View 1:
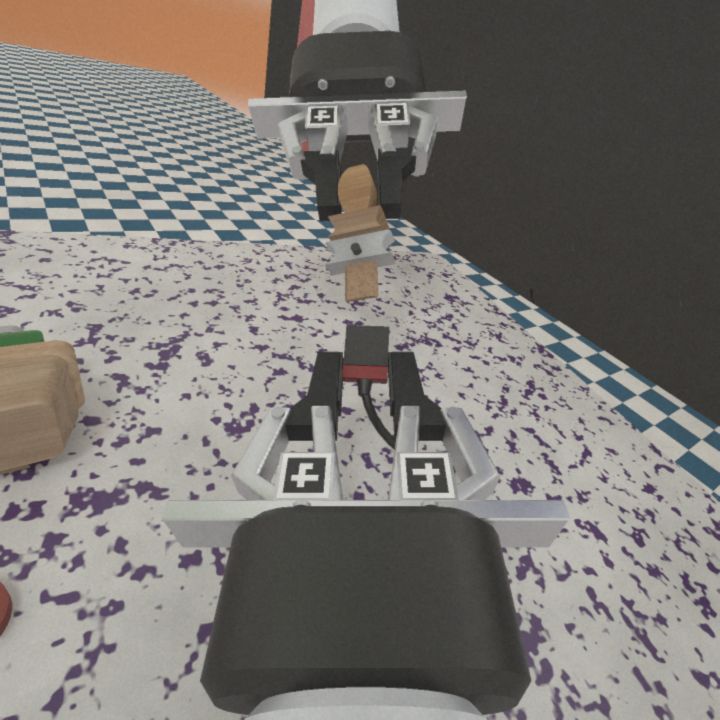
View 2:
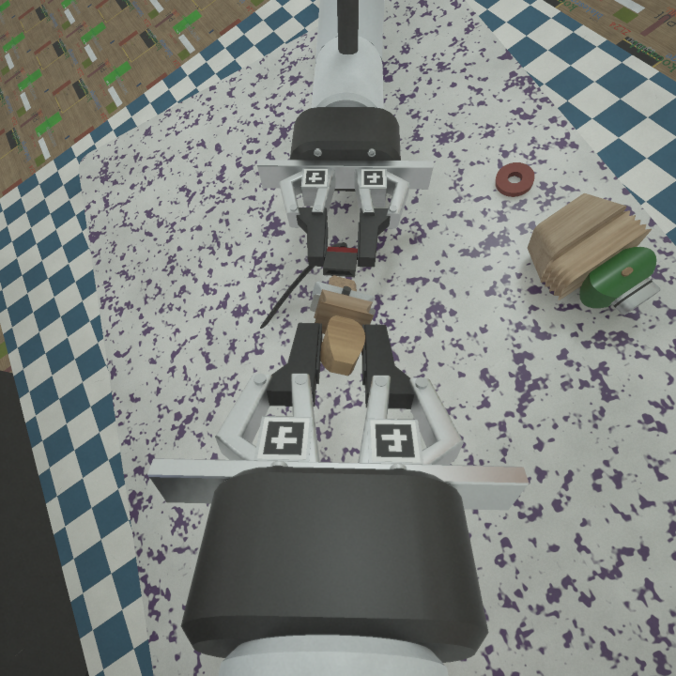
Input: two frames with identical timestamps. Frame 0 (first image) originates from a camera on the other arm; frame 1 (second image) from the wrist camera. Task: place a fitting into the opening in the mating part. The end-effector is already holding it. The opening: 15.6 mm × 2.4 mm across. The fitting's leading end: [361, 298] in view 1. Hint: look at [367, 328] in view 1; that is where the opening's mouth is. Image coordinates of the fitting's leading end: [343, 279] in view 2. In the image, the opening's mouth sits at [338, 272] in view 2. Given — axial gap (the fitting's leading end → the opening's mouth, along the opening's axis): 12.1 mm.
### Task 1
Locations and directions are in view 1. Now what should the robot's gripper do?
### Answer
Swing the fitting's tail end 5 degrees to the right and 4 degrees further from the camera, pivoting on its leading end. Turn it 15 degrees anticlockwise, as seen from its tail end. Move the fitting 3.7 mm to the right and 3.7 mm further from the camera. Then guide it straight in.
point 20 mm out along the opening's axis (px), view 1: [370, 288]
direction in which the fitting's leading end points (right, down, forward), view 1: [0.02, 0.94, -0.34]
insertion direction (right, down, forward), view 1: [-0.05, 0.91, -0.41]
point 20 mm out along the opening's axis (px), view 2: [335, 293]
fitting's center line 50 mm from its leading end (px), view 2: [342, 338]
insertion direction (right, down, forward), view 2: [0.09, -0.67, 0.74]
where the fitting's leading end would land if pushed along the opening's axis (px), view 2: [345, 267]
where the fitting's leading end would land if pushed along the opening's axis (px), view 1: [359, 323]

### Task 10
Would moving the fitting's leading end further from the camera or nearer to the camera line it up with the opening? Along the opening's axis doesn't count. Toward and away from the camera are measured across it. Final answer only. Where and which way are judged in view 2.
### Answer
further
